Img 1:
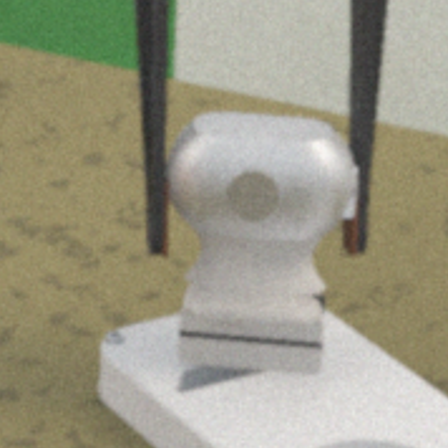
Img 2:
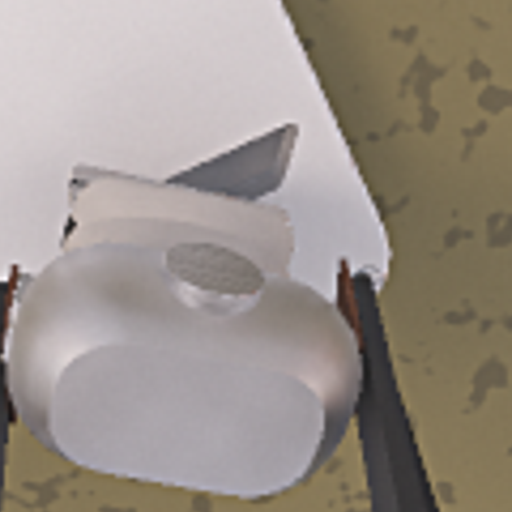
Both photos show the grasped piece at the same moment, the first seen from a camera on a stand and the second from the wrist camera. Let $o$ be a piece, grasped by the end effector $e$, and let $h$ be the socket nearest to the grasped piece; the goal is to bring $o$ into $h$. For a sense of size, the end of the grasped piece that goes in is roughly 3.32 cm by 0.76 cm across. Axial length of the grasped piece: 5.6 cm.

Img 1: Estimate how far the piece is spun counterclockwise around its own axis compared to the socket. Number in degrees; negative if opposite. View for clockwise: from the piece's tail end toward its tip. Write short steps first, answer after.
Across its tip, its midline runs from (184, 357) to (317, 368)
Matched to the socket, that would run from (193, 374) to (306, 351)
So it's rolled about 39° clockwise
So: -39

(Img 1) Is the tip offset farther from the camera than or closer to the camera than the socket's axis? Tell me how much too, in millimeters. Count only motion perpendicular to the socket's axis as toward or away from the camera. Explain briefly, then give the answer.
Img 1: tip at (250, 362), socket at (234, 369)
Img 2: tip at (175, 206), socket at (202, 193)
Let g be the gap along the axis, d the offset away from img 1's camera, and s the offset to the right in img 1
s ≈ 3.8 mm
In img 1 it looks 1.6 mm out along the axis: 0.89 g + 0.46 d = 1.6
In img 2 it looks 1.3 mm out along the axis: 0.36 g + 0.89 d - 0.28 s = 1.3
Solving: g = 0.5 mm, d = 2.4 mm
So: Farther, 2.4 mm

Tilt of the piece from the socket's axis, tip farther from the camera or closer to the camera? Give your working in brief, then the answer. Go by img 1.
Tip at (250, 362)
50 mm back along its center line: (261, 153)
If it were straight, that would be at (261, 160)
The difference has a component of 8.0 px farther from the camera
At about 1.77 px/mm, that's 8.0 / 1.77 = 4.5 mm
Its tail end leans asin(4.5 / 50) = 5° that way, so its tip points closer to the camera
So: Closer
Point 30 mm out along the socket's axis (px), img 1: (240, 248)
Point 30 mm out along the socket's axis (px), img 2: (215, 274)
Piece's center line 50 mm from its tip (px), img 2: (185, 393)
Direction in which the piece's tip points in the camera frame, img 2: [0.00, -0.29, 0.96]
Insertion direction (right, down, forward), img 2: [-0.02, -0.21, 0.98]
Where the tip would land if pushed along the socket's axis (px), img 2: (175, 205)
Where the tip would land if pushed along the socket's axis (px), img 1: (250, 364)

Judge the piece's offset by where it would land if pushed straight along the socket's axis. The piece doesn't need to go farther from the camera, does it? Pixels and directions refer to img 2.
No, it doesn't.

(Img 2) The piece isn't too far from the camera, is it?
Yes, it is.
